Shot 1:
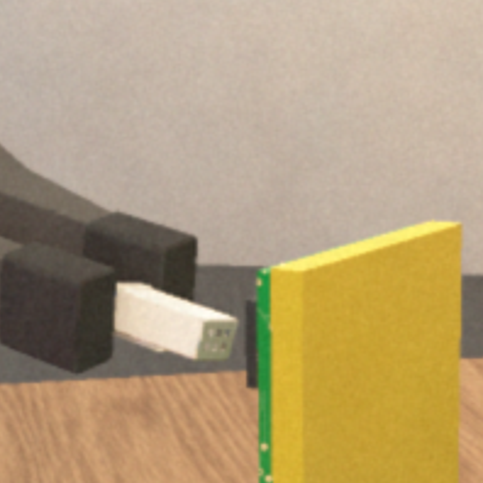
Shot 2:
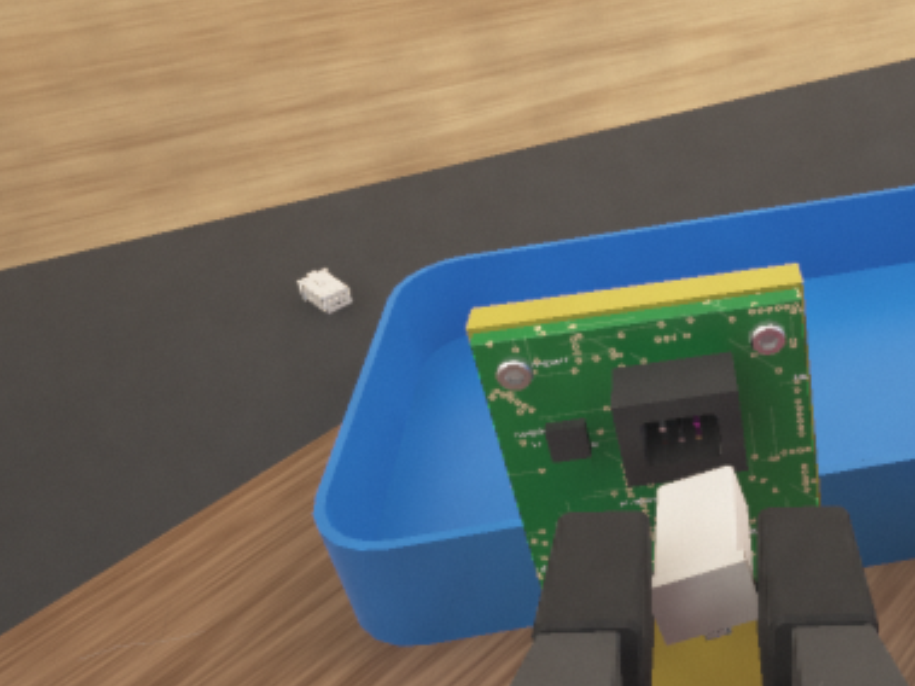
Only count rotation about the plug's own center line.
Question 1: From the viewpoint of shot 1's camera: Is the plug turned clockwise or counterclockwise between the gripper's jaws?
Clockwise
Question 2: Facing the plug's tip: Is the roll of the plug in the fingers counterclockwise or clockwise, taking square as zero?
Clockwise
